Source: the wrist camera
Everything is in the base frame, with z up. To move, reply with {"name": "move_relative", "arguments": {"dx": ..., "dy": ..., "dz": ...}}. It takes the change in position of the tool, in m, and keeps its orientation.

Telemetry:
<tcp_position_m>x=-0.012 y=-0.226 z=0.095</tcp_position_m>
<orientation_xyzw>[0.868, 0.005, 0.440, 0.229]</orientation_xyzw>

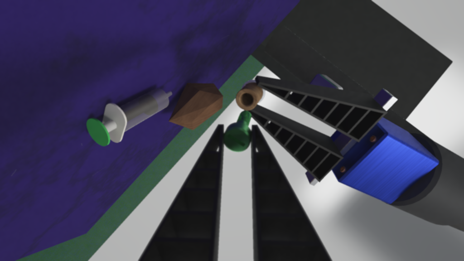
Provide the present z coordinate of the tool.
0.095
